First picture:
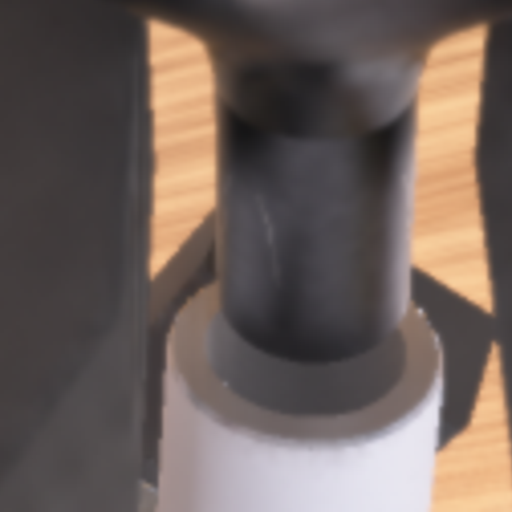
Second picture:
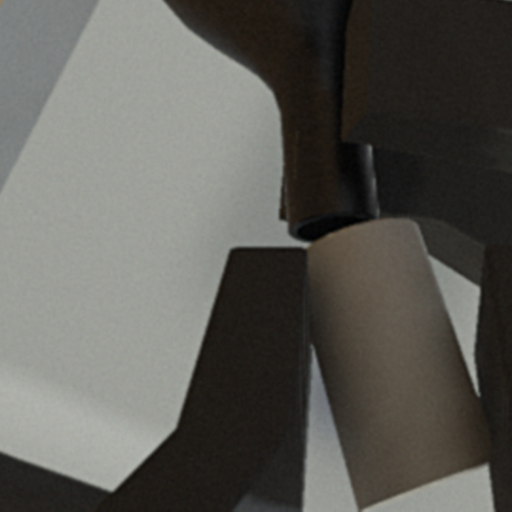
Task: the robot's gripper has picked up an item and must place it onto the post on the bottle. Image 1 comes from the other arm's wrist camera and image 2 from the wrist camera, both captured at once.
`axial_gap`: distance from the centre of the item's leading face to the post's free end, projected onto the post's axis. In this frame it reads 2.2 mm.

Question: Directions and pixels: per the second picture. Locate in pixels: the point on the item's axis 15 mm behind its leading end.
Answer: (393, 369)
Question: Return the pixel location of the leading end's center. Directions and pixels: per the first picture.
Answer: (306, 345)
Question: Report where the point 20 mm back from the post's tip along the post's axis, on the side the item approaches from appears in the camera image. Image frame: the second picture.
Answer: (350, 403)
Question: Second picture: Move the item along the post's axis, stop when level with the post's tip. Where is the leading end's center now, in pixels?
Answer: (353, 228)
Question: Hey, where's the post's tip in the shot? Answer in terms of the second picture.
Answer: (334, 229)
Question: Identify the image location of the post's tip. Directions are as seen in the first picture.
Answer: (313, 287)
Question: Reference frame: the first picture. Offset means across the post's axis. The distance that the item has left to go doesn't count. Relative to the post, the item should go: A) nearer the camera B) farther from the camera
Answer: B
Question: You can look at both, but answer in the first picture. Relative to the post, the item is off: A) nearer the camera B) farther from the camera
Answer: A
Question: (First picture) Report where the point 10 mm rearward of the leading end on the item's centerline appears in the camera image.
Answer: (294, 492)
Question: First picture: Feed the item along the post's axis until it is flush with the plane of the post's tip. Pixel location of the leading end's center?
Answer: (306, 318)
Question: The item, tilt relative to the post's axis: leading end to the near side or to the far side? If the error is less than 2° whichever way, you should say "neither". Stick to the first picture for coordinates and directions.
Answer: Far side
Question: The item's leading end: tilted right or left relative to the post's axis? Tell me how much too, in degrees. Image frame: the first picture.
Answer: 3° right
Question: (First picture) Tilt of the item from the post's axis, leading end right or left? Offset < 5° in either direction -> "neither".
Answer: neither
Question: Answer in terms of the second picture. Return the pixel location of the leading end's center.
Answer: (354, 245)
